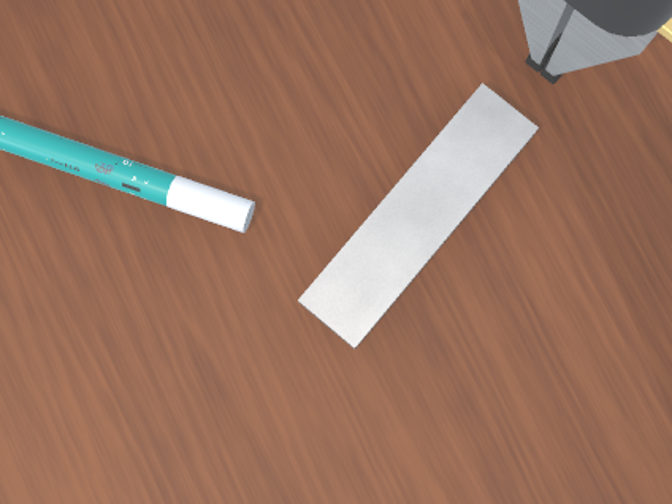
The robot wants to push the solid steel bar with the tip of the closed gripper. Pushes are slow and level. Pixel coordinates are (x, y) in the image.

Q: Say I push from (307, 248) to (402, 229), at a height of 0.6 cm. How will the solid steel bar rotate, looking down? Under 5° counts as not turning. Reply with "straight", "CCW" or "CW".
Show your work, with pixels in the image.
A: In the image, it goes mostly right.
The center of mass is at (419, 215).
The push's line passes below the center of mass.
Pushing right, below the center of mass, turns it counterclockwise.
Answer: CCW
